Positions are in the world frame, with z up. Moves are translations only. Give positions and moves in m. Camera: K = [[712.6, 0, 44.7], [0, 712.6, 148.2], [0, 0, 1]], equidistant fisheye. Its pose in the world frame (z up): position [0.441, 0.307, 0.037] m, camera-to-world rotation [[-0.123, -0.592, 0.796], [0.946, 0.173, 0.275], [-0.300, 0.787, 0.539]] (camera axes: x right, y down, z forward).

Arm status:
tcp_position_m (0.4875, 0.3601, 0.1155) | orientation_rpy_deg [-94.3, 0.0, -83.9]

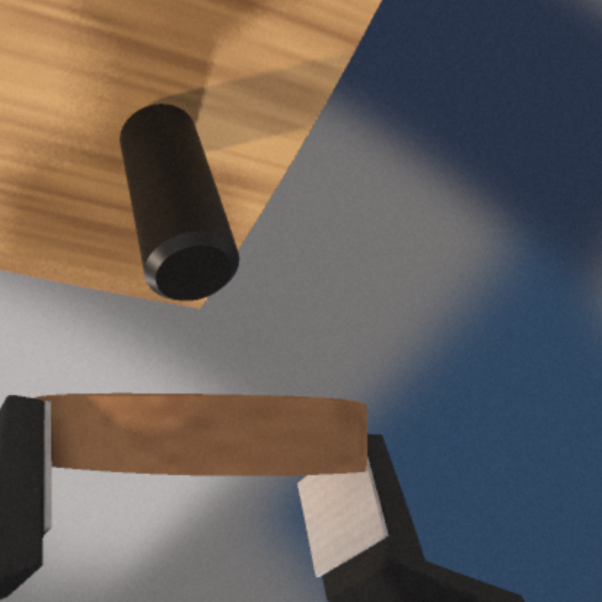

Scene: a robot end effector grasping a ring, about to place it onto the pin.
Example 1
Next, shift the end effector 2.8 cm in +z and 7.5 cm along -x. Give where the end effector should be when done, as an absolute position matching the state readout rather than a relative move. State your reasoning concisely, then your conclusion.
Now at (0.4875, 0.3601, 0.1155)
Move by (-0.0750, 0.0000, 0.0280)
x: 0.4875 - 0.0750 = 0.4125
y: 0.3601 + 0.0000 = 0.3601
z: 0.1155 + 0.0280 = 0.1435
Answer: (0.4125, 0.3601, 0.1435)
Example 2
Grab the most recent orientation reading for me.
[-94.3, 0.0, -83.9]
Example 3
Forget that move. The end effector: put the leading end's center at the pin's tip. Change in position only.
(0.0260, 0.0059, -0.0023)
